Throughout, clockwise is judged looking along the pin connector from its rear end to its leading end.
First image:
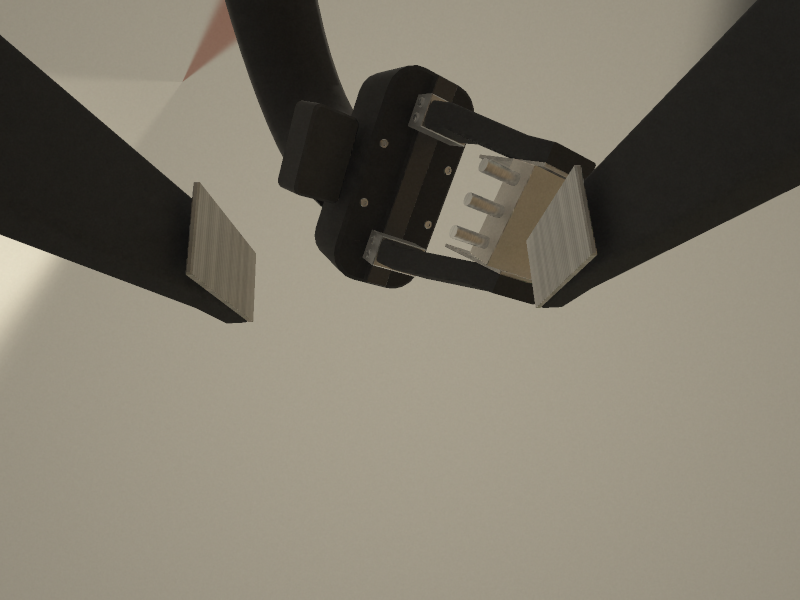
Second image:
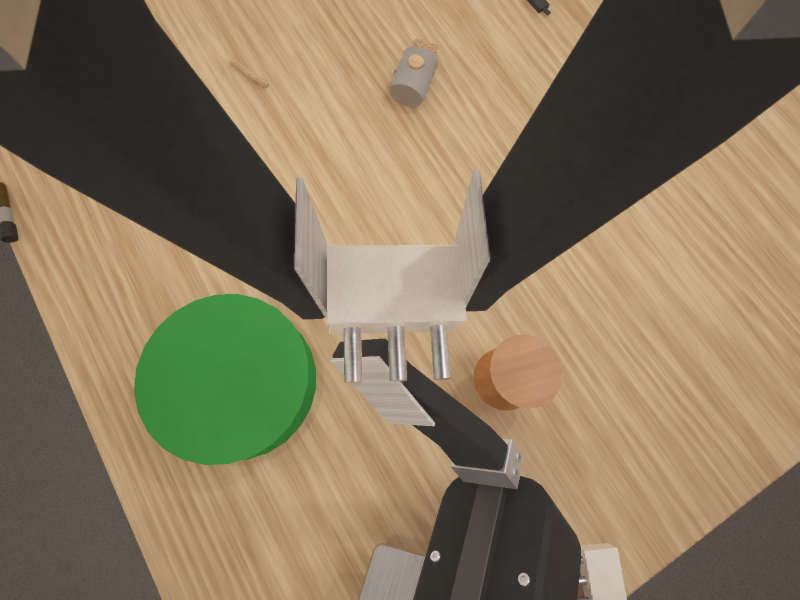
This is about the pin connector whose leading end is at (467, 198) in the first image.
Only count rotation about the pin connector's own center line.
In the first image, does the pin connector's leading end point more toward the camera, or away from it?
Toward

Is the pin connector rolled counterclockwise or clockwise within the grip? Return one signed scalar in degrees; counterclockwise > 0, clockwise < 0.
6
